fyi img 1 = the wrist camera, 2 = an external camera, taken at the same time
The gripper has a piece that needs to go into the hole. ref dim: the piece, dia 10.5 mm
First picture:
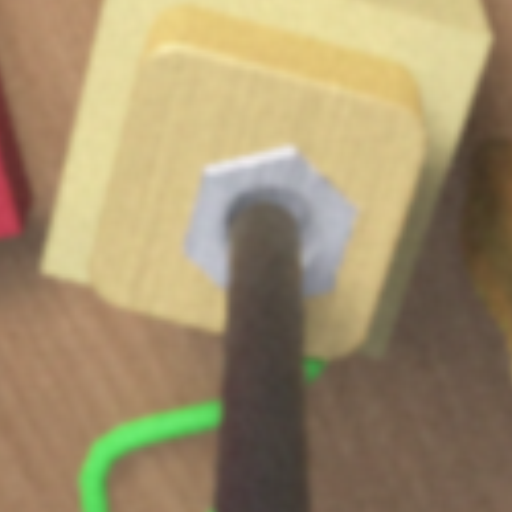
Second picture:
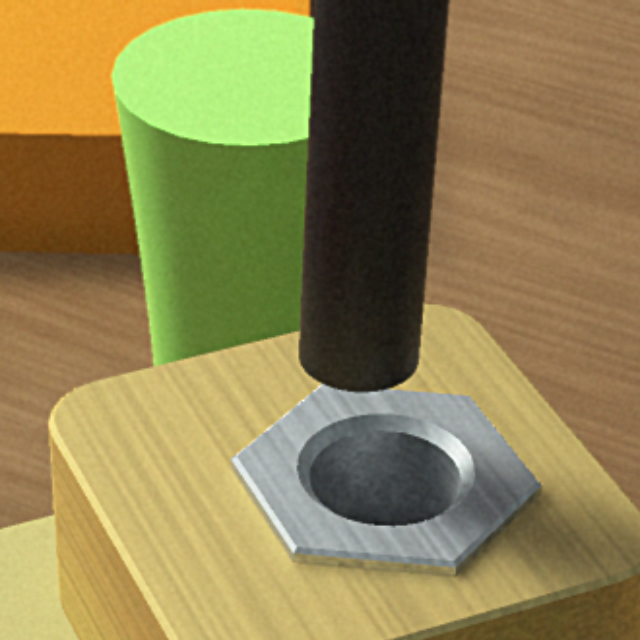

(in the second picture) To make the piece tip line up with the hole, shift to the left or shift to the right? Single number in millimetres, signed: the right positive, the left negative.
3

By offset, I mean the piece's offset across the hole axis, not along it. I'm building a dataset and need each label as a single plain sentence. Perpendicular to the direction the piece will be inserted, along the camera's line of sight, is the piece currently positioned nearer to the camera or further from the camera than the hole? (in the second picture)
It is positioned further from the camera.

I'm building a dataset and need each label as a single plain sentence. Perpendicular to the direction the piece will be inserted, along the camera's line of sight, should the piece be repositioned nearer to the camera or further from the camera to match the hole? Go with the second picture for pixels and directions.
It should be repositioned nearer to the camera.

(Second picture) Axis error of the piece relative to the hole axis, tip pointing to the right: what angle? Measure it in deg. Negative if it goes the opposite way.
-0.8

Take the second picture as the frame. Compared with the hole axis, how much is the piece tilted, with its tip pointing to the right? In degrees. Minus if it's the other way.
-0.8
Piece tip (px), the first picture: (265, 235)
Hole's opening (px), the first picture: (269, 232)
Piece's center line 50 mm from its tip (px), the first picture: (263, 397)
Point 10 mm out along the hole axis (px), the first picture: (268, 259)
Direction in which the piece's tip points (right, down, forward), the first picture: [-0.01, -0.45, 0.89]
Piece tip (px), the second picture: (358, 356)
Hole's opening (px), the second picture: (385, 468)
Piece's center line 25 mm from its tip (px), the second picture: (375, 102)
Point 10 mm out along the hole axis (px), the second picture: (391, 378)
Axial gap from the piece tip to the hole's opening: 10 mm
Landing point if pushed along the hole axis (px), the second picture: (354, 447)
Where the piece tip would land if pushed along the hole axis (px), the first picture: (267, 208)

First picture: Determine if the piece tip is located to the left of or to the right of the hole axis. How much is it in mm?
Left, 1 mm
